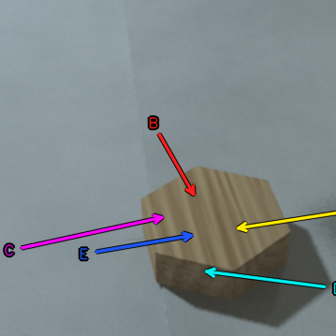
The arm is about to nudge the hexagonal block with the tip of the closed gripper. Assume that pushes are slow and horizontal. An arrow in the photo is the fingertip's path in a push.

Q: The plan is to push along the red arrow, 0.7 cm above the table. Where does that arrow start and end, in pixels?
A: From (159, 134) to (193, 194)

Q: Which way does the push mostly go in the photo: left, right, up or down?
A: down

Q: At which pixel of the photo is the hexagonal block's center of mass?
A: (213, 229)

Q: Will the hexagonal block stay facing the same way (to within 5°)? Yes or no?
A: Yes
